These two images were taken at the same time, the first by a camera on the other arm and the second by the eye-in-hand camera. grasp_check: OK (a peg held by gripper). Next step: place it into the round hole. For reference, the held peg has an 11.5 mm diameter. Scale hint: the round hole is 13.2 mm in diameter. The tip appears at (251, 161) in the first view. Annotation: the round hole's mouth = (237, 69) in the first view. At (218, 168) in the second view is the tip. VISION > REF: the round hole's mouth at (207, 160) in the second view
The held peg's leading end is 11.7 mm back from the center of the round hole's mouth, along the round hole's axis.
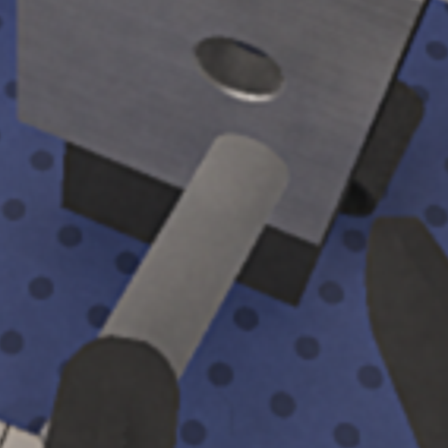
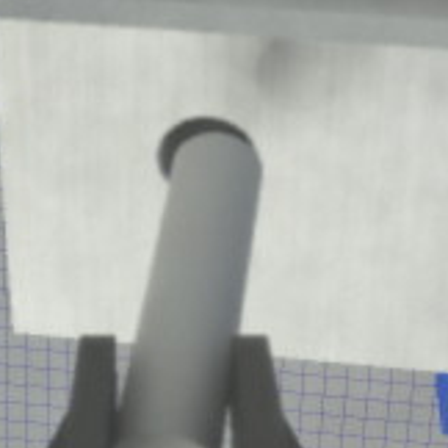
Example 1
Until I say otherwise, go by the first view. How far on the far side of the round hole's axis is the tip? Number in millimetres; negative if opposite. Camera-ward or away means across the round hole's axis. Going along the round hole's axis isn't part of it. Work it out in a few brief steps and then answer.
The first view: tip at (251, 161), round hole at (237, 69)
The second view: tip at (218, 168), round hole at (207, 160)
Let g be the gap along the axis, d the offset away from the first view's camera, and s the offset to the right in the first view
s ≈ 7.0 mm
In the first view it looks 10.8 mm out along the axis: 0.84 g + 0.54 d - 0.01 s = 10.8
In the second view it looks 1.5 mm across the axis (right is positive): 1.0 d - 0.07 s = 1.5
Solving: g = 11.7 mm, d = 2.0 mm
So: 2.0
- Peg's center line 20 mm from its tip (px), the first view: (185, 275)
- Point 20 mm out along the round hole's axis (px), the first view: (184, 182)
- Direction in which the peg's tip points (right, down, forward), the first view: [0.51, -0.73, 0.45]
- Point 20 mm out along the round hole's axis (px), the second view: (189, 248)
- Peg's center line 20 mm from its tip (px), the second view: (198, 276)
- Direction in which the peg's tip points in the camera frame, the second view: [0.15, -0.64, 0.75]
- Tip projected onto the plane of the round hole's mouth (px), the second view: (227, 119)
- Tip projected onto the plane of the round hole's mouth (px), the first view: (280, 96)
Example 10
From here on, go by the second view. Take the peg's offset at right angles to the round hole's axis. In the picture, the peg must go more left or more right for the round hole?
More left
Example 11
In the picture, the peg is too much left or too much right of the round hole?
Too much right
